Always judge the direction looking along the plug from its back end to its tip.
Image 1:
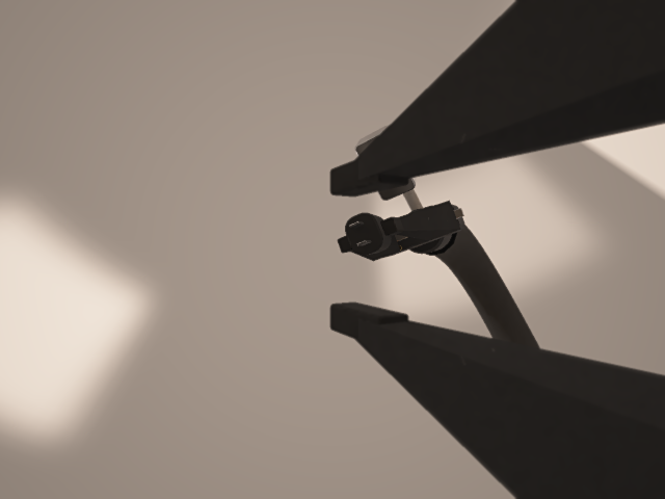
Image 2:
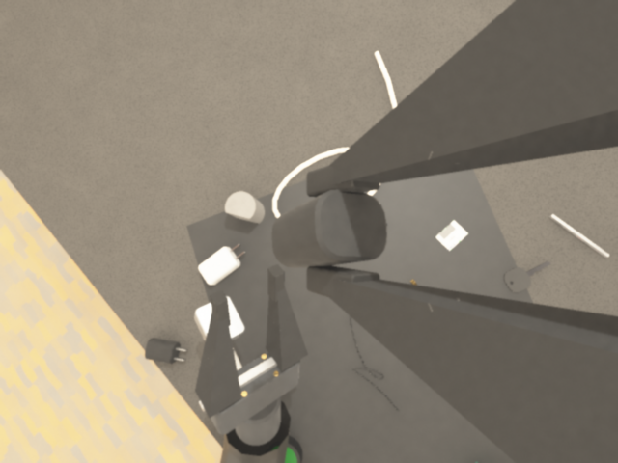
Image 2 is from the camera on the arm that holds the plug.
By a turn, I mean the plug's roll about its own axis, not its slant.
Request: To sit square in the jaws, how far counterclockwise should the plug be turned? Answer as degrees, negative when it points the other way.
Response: +2
